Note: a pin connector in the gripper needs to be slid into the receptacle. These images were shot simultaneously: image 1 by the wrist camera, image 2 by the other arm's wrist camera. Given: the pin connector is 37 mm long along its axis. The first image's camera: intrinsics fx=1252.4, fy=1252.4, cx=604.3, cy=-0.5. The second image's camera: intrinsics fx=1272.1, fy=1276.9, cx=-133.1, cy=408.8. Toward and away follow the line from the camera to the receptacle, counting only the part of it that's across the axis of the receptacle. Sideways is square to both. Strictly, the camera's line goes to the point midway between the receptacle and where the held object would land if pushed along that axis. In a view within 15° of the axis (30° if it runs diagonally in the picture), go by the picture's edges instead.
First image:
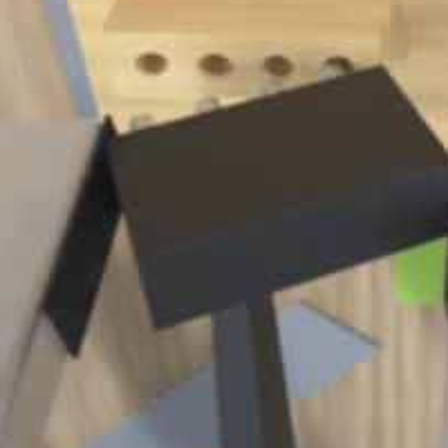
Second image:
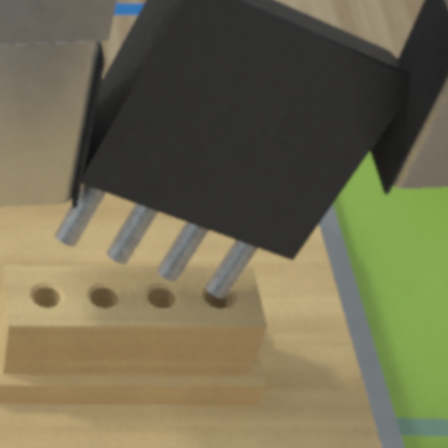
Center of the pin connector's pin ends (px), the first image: (240, 99)
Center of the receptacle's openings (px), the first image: (246, 68)
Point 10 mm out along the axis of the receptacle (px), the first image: (231, 121)
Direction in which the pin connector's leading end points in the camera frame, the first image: [-0.44, -0.34, 0.83]
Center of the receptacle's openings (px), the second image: (133, 295)
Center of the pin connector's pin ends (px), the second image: (141, 266)
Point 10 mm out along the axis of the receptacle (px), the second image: (145, 244)
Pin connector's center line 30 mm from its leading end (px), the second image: (265, 68)
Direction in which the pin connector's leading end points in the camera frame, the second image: [-0.39, 0.75, 0.53]
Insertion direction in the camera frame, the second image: [0.01, 0.61, 0.80]
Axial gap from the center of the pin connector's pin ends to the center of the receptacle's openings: 5.9 mm
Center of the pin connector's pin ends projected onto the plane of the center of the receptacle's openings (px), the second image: (135, 295)
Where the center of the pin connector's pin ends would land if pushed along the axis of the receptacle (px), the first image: (248, 68)
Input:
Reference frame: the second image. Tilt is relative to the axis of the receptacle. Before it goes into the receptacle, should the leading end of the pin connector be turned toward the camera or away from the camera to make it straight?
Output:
away
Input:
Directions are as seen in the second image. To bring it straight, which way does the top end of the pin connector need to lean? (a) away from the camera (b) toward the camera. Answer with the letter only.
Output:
b
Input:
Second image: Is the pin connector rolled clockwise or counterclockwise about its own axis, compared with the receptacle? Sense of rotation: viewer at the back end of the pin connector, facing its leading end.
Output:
Counterclockwise
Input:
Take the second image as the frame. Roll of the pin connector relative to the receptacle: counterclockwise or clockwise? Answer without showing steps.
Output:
Counterclockwise
